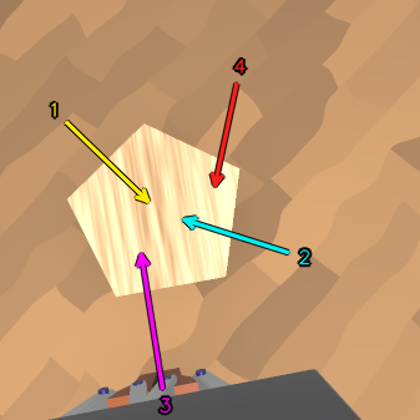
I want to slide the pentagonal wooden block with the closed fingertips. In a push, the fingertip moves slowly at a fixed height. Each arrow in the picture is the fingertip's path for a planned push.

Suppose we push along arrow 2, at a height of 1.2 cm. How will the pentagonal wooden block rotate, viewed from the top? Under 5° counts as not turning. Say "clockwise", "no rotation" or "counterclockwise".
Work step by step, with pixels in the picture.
The push goes from (287, 252) to (184, 219).
In the picture, it goes mostly left.
The center of mass is at (161, 213).
The push's line passes through the center of mass.
Pushing left, through the center of mass, slides it with almost no turn.
Answer: no rotation
